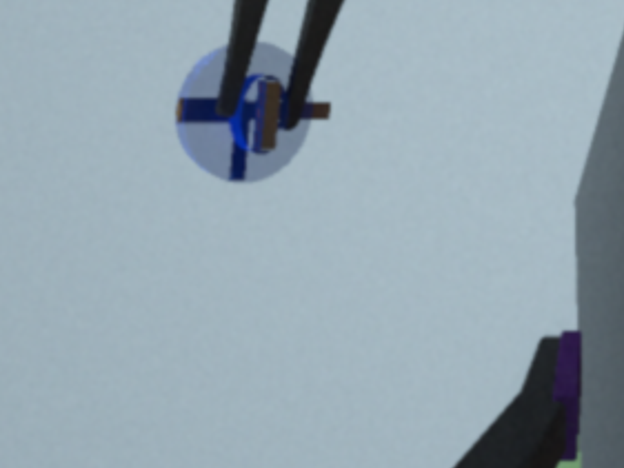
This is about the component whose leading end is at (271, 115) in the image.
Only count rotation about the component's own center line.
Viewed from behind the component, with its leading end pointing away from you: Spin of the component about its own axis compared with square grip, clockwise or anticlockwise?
clockwise
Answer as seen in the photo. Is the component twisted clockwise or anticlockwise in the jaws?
anticlockwise
